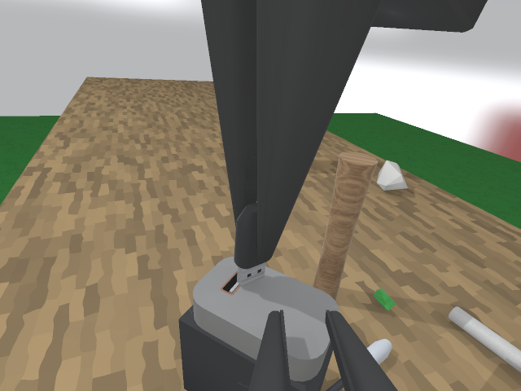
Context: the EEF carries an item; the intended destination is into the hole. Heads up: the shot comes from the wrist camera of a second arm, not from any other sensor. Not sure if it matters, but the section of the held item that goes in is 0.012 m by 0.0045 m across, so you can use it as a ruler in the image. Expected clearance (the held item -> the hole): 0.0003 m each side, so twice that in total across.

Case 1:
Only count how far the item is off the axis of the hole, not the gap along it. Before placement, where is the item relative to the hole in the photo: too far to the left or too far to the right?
It's too far to the right.

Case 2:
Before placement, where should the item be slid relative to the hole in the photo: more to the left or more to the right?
It should be slid more to the left.

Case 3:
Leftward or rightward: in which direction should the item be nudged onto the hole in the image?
Leftward

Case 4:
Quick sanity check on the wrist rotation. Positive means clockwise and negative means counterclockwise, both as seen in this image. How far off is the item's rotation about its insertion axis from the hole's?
27°

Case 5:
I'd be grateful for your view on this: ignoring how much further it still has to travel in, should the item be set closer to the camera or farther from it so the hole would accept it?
closer
